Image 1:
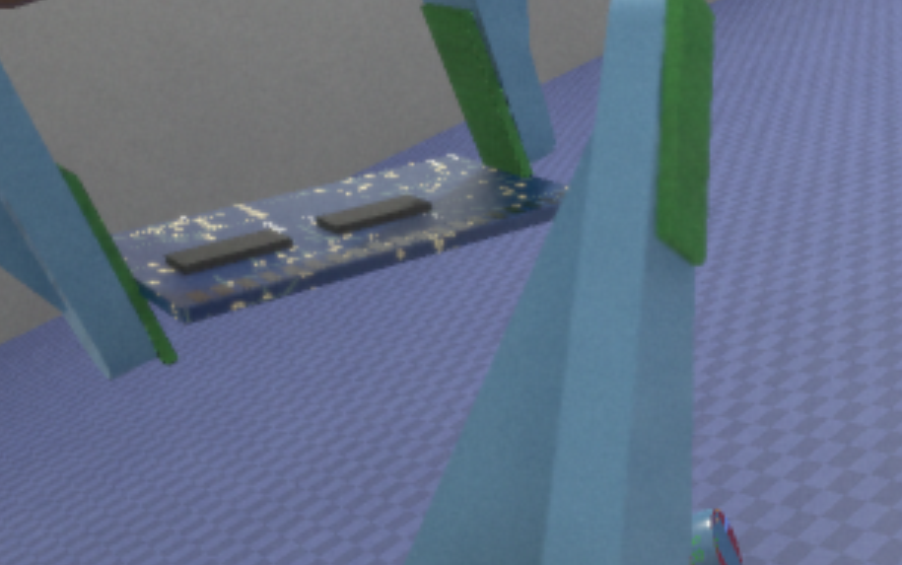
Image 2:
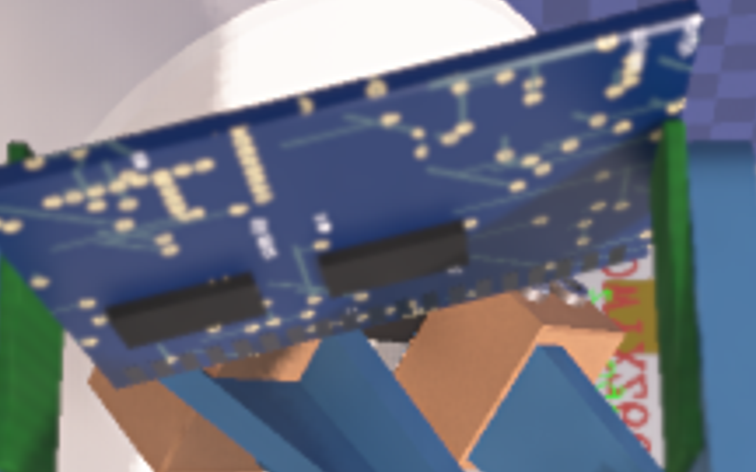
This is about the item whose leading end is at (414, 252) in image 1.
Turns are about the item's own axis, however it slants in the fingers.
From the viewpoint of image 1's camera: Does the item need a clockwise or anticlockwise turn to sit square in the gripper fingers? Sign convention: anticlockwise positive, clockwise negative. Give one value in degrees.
+13
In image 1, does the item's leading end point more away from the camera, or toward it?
Toward
